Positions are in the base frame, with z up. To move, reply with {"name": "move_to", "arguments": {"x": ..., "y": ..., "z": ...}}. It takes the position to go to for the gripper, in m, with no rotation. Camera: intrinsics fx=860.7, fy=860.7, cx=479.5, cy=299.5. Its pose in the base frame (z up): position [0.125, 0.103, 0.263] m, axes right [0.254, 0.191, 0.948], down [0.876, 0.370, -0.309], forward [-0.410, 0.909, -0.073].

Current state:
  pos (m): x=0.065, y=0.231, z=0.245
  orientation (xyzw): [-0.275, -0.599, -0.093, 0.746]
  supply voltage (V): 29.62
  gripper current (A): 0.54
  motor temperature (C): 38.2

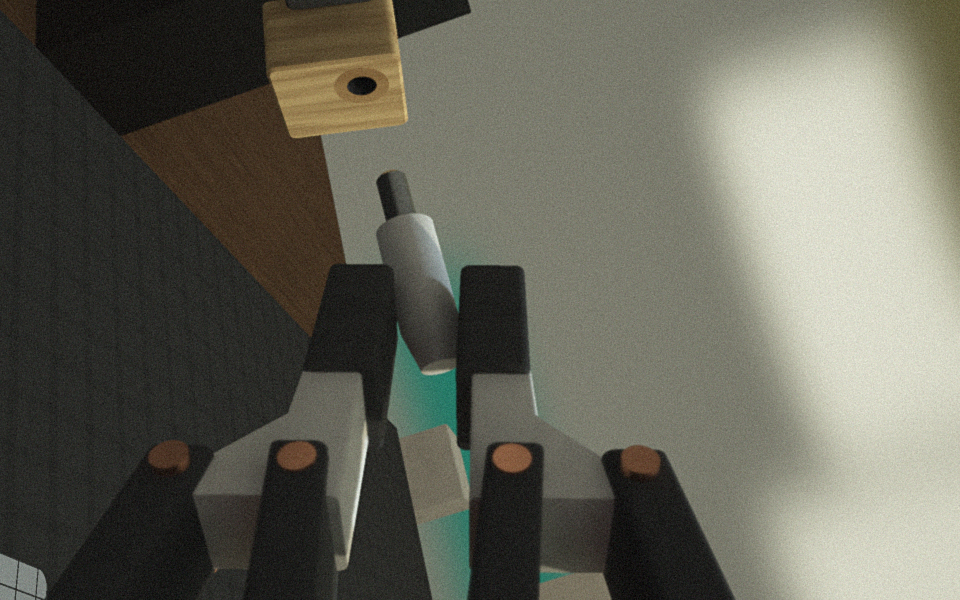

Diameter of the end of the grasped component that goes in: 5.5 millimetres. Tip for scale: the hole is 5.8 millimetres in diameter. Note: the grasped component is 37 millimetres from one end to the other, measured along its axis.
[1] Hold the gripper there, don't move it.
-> {"name": "move_to", "arguments": {"x": 0.065, "y": 0.231, "z": 0.245}}
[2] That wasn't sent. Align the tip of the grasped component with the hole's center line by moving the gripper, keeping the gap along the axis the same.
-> {"name": "move_to", "arguments": {"x": 0.065, "y": 0.236, "z": 0.241}}
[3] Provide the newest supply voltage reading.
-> 29.62 V
